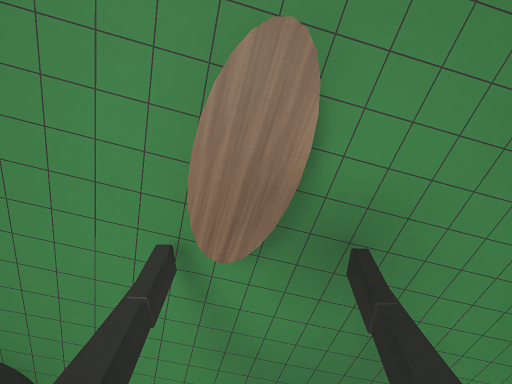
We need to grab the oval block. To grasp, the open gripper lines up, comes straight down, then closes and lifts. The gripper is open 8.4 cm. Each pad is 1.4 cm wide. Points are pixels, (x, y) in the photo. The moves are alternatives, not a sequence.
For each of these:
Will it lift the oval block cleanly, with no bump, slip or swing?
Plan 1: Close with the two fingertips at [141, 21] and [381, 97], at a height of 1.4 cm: Yes
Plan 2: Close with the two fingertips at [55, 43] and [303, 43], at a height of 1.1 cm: No
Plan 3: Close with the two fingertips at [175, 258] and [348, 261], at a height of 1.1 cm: No
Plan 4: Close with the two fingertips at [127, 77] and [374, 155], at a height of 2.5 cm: No
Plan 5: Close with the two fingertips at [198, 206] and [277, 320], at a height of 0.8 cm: No
